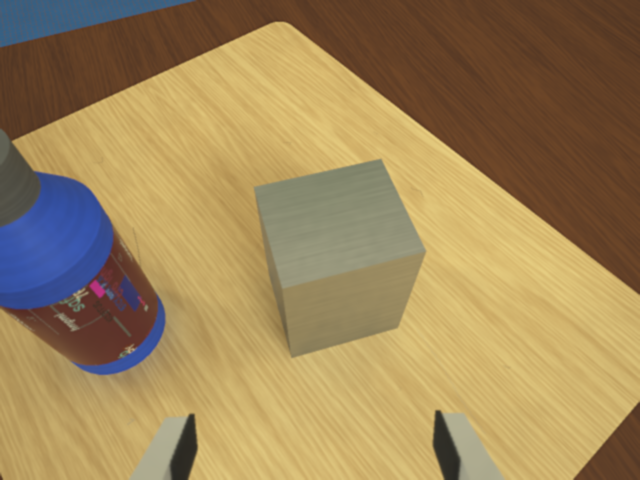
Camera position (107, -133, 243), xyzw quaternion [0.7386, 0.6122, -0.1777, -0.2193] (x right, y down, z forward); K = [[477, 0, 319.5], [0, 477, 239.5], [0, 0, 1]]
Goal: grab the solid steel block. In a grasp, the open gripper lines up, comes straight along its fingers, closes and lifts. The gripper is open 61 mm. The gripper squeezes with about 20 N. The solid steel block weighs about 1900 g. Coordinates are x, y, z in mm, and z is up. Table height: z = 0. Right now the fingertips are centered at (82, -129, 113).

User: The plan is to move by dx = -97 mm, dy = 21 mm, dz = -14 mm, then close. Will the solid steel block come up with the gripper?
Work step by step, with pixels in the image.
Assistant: Open fingertips: (245, 172) and (399, 171)
Their height above the table: 98 mm
Way in: clear.
Between the pads: nothing. They close 19 mm to the side of it.
Answer: No.

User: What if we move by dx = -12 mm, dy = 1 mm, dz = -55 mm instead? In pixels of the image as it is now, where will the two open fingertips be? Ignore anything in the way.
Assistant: (229, 427) and (394, 424)

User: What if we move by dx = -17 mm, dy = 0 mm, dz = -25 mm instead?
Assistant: (210, 393) and (401, 390)
